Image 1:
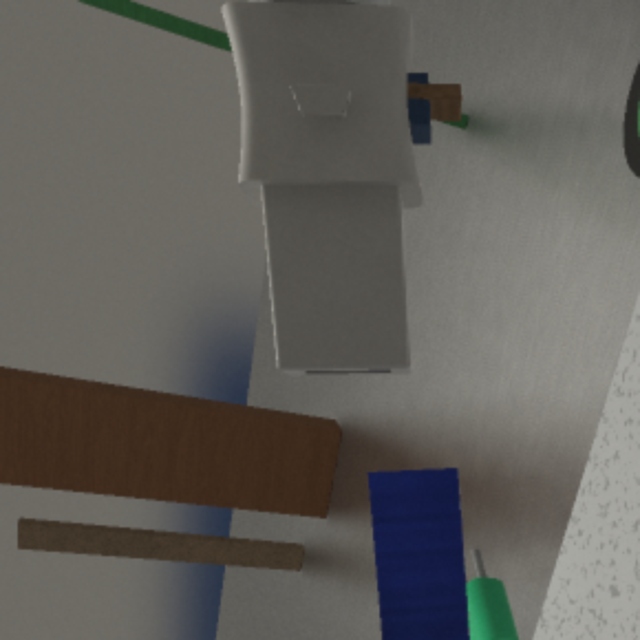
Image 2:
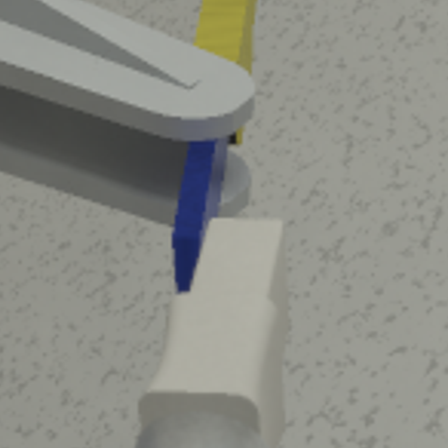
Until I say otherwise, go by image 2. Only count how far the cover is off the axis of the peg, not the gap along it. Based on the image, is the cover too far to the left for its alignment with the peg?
No
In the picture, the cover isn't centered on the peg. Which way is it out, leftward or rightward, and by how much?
Rightward, 8 mm
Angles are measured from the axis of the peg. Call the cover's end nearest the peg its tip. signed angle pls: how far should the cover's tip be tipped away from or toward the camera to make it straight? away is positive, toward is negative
+2°
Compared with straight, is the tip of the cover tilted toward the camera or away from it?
The tip is tilted 2° toward the camera.
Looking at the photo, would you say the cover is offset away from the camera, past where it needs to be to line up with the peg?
No
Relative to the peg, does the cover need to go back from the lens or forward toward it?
Back from the lens, 9 mm.
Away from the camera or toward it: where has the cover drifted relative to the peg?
Toward it
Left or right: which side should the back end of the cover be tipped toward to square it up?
Right
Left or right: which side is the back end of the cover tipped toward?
Left
